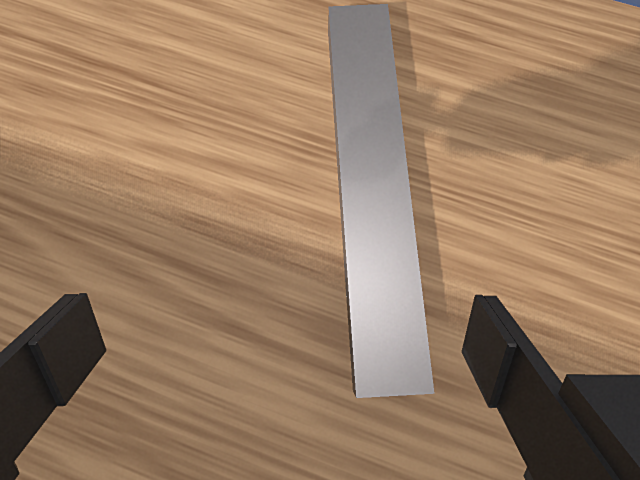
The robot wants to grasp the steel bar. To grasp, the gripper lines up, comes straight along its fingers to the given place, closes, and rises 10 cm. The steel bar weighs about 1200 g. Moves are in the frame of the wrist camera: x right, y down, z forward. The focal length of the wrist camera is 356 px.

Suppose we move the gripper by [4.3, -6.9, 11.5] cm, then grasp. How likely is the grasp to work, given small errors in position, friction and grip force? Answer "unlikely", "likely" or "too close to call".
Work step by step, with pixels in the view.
Open fingertips: [292, 161] and [459, 162]
Their height above the table: 0.8 cm
Way in: clear.
The fingers overlap it by 2.2 cm from their tips.
Width at the pads: 3.8 cm
Once gripped, the pads press on it head-on.
Weight: about 1200 g
Center of mass: [371, 180]
The pads can hold that.
Answer: likely
